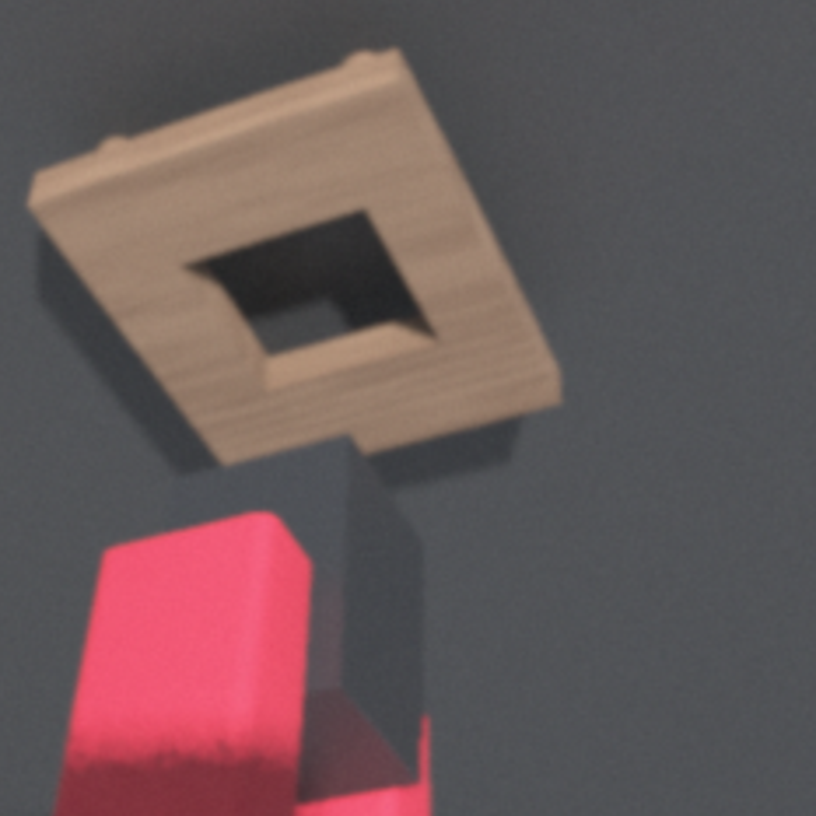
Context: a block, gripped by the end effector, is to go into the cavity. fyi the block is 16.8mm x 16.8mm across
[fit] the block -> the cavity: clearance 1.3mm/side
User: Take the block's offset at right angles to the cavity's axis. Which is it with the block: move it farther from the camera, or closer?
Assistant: Move it closer to the camera, 1.1 mm.

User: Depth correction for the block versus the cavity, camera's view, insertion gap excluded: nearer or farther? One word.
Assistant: nearer
